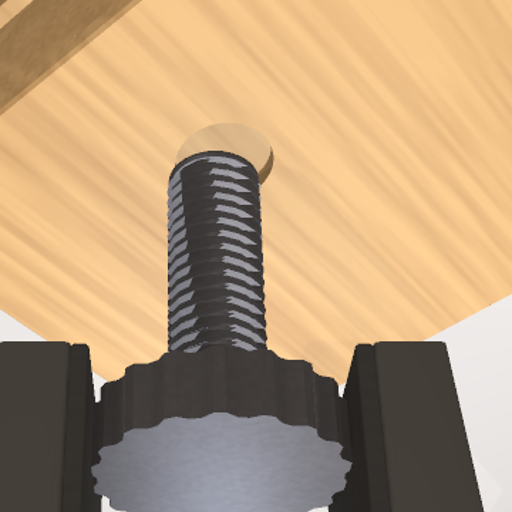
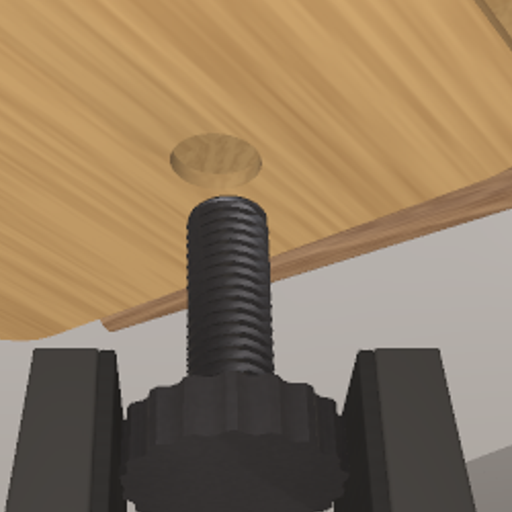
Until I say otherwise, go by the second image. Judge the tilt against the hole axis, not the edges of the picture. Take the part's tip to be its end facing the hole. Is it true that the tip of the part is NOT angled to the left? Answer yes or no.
no
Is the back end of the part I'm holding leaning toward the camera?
Yes.
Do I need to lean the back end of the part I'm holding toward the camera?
No.
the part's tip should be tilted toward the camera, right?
yes
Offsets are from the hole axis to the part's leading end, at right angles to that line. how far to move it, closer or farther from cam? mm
closer, 2.9 mm
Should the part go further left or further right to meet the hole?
left
